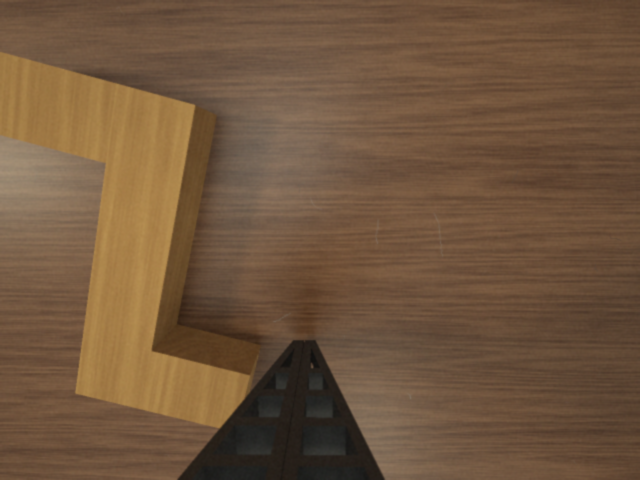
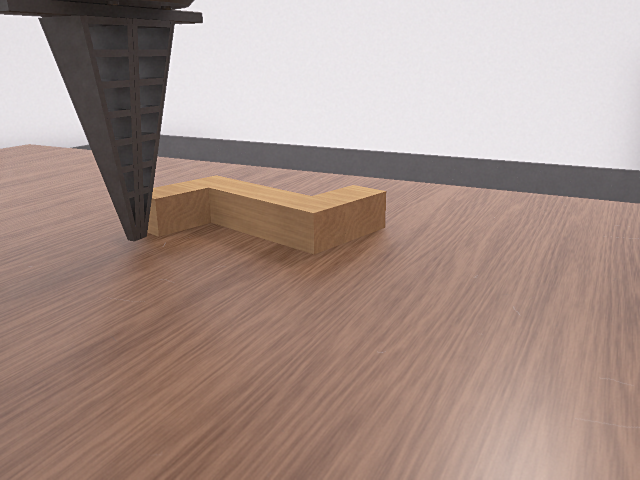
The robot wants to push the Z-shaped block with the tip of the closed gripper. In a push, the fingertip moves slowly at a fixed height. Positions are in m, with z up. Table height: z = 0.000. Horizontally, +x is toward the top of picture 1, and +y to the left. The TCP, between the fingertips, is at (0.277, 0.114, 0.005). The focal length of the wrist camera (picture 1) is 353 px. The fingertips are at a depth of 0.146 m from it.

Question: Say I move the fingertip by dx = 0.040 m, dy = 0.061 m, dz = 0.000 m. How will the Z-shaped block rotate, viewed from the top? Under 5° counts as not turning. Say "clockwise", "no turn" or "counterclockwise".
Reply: no turn

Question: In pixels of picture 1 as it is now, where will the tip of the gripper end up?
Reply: (147, 249)

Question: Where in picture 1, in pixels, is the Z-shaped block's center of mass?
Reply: (146, 254)

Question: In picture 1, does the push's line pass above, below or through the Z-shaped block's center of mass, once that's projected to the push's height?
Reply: Through it
